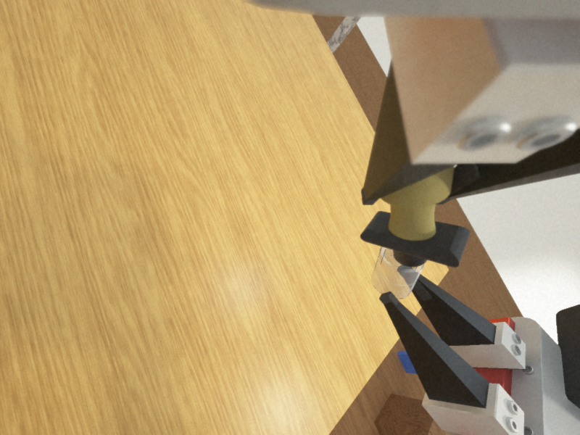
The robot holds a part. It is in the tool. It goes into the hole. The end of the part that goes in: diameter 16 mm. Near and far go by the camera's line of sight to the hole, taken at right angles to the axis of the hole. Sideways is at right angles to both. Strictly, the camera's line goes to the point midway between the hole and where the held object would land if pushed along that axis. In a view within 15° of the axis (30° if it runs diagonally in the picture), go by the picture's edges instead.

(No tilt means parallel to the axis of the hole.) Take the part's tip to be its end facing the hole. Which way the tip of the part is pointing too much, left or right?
It points too much to the right.
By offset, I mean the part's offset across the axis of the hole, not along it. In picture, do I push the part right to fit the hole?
No
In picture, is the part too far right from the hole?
Yes
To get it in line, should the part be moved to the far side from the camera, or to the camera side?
To the far side from the camera, 6.1 mm.
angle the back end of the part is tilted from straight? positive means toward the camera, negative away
+10°
